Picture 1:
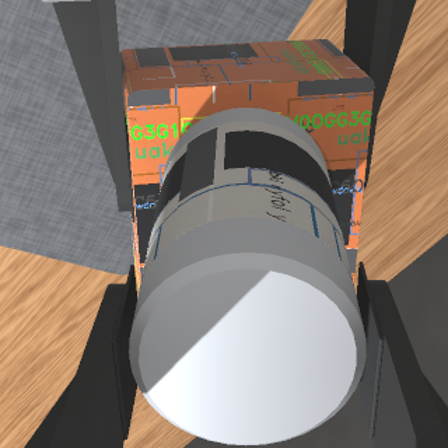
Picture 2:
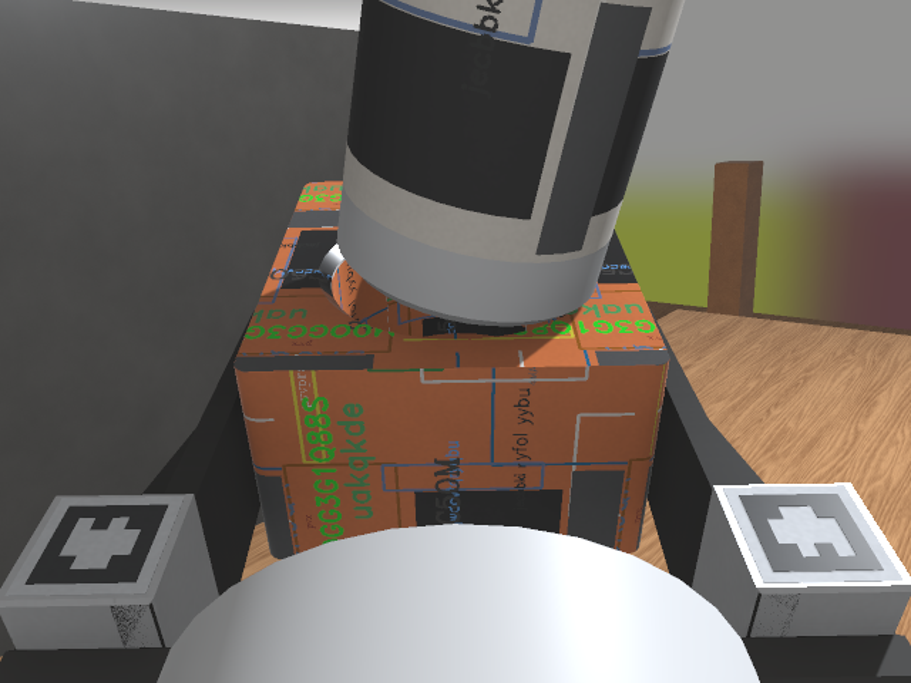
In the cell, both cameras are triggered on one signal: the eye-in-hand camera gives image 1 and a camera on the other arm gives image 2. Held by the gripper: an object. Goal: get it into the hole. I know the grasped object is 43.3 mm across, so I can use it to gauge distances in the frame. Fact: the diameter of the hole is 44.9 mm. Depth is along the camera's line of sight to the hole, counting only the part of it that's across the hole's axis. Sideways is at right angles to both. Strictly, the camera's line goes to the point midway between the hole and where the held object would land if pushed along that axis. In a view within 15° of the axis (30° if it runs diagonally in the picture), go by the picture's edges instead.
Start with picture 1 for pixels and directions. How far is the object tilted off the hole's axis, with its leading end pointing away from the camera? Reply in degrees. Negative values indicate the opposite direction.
4
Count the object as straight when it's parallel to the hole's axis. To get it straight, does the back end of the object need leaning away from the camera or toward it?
Away from the camera
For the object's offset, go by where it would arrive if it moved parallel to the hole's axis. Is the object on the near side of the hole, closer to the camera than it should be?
Yes
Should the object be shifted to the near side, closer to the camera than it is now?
No
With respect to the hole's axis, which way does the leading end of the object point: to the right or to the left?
right
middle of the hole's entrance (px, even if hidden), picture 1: (247, 202)
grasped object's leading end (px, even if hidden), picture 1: (245, 186)
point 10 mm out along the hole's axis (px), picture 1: (254, 218)
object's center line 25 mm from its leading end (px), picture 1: (245, 229)
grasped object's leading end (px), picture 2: (465, 262)
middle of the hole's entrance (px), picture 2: (457, 265)
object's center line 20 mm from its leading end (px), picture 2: (489, 148)
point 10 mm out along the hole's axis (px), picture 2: (457, 212)
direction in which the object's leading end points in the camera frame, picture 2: [-0.18, 0.83, 0.53]
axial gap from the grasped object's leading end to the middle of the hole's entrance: 0.0038 m
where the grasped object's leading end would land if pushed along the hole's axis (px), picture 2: (466, 282)
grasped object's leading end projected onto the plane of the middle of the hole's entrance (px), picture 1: (242, 180)
